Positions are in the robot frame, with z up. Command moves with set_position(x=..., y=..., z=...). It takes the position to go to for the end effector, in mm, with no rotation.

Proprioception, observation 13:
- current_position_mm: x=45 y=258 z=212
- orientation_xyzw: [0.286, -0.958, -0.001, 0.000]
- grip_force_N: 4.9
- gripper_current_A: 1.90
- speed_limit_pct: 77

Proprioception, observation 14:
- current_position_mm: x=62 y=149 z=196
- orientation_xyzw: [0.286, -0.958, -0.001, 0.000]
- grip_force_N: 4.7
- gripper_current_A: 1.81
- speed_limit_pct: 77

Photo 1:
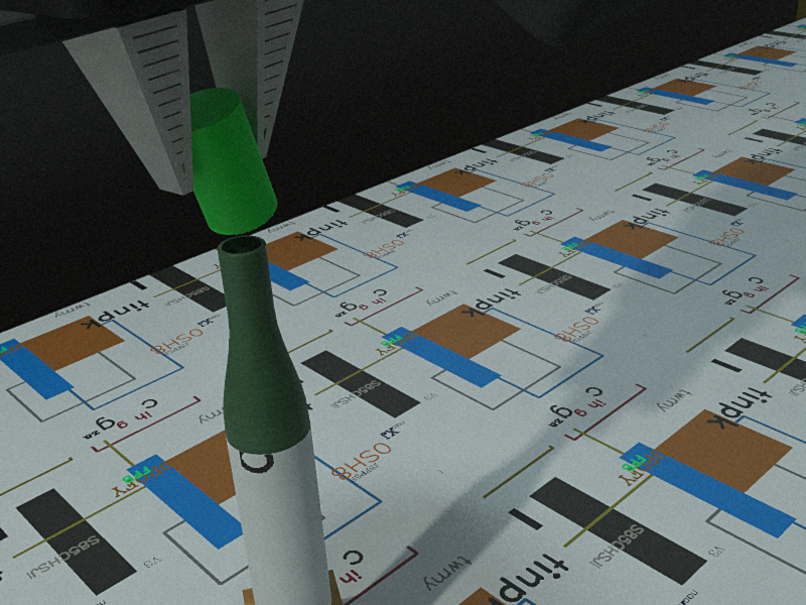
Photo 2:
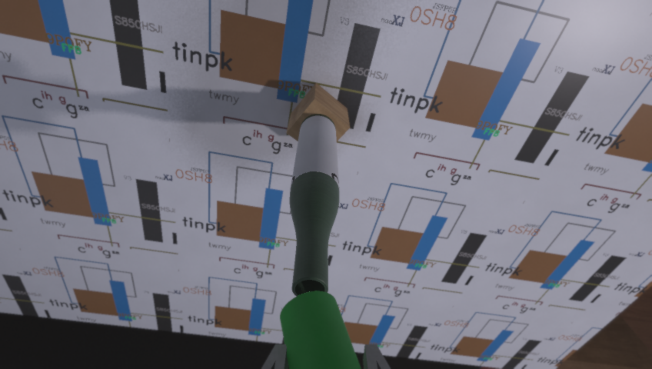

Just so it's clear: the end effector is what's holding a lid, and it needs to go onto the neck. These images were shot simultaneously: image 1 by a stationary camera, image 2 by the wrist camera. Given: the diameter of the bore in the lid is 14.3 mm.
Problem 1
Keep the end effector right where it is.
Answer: set_position(x=62, y=149, z=196)
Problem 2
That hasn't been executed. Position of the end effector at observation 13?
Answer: x=45 y=258 z=212
